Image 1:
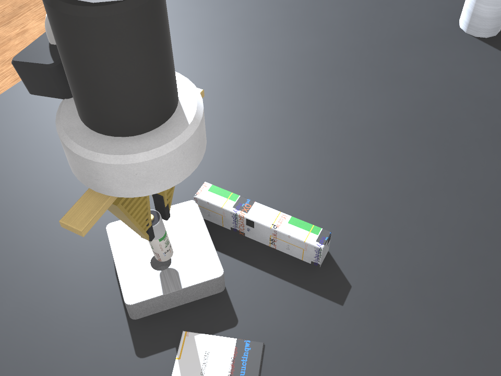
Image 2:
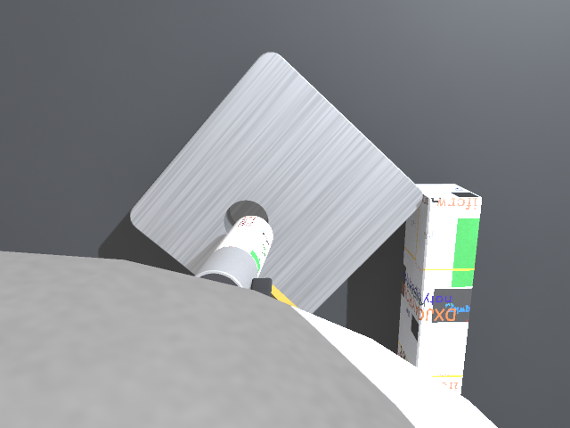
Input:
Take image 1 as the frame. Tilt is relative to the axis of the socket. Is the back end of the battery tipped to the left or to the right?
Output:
left

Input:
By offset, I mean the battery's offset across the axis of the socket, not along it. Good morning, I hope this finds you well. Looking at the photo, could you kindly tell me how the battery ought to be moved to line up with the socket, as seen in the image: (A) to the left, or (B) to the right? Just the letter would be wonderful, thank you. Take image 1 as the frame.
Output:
A

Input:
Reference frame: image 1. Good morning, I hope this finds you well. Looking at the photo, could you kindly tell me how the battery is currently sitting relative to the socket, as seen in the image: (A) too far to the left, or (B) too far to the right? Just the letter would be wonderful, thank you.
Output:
B

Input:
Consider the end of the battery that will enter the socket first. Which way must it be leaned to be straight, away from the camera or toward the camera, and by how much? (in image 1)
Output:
Toward the camera, 4°
